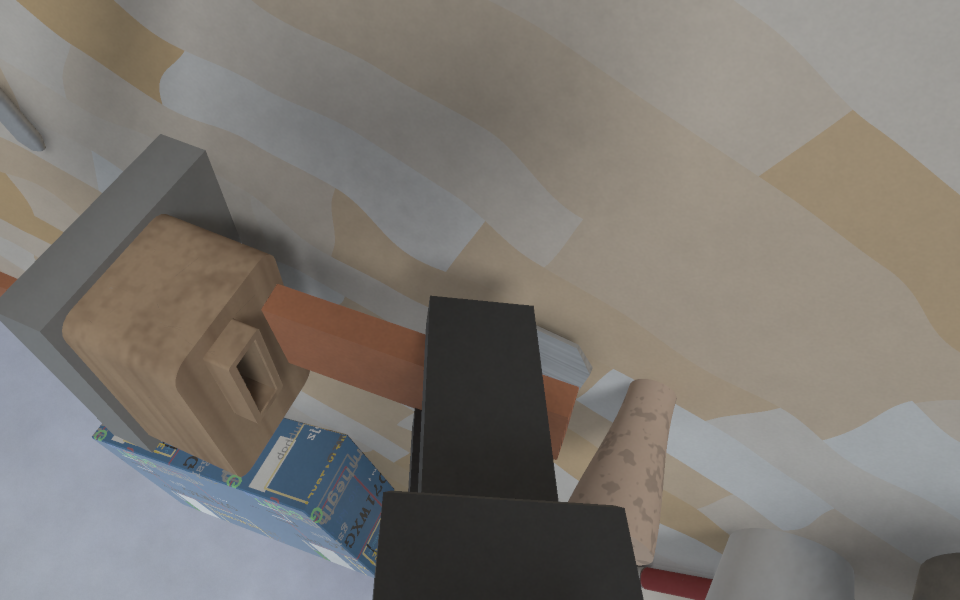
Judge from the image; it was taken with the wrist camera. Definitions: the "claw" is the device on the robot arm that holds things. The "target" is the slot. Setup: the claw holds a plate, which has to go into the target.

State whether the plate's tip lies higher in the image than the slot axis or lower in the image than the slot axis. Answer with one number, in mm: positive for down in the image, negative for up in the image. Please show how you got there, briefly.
Leading end at x=282, y=325, slot at x=258, y=378
Gap along the axis ≈ 6.7 mm
Pushed straight in, it lands at x=256, y=314
Its miss has a component of 58.7 px up in the image
Scale that way ≈ 4.42 px/mm
Offset = 58.7 / 4.42 = 13.3 mm
Answer: -13.3
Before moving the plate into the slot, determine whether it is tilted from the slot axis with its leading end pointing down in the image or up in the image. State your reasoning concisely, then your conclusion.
Leading end at x=282, y=325
50 mm back along its center line: x=496, y=400
If it were straight, that would be at x=492, y=410
The difference has a component of 10.8 px up in the image
At about 4.87 px/mm, that's 10.8 / 4.87 = 2.2 mm
Its tail end leans asin(2.2 / 50) = 3° that way, so its leading end points down in the image
Answer: Down
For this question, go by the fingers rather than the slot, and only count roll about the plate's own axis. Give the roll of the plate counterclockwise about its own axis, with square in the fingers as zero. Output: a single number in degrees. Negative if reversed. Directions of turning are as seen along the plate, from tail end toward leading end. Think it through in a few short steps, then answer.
Across its leading end, its midline runs from x=275, y=337 to x=290, y=312
Square in the fingers, that would run from x=274, y=334 to x=290, y=316
So it's rolled about 21° counterclockwise
Answer: 21
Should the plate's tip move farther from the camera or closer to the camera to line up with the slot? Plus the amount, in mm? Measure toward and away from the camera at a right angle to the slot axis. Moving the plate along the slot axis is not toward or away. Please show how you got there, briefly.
Leading end at x=282, y=325, slot at x=258, y=378
Gap along the axis ≈ 6.7 mm
Pushed straight in, it lands at x=256, y=314
Its miss has a component of 29.1 px closer to the camera
Scale that way ≈ 1.93 px/mm
Offset = 29.1 / 1.93 = 15.1 mm
Answer: 15.1 mm farther
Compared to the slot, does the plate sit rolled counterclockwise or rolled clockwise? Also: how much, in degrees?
3° counterclockwise
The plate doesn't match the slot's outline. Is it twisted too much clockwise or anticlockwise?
anticlockwise
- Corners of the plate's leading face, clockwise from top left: x=276, y=283, x=301, y=338, x=288, y=362, x=260, y=309
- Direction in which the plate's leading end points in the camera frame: [-0.93, -0.31, 0.18]
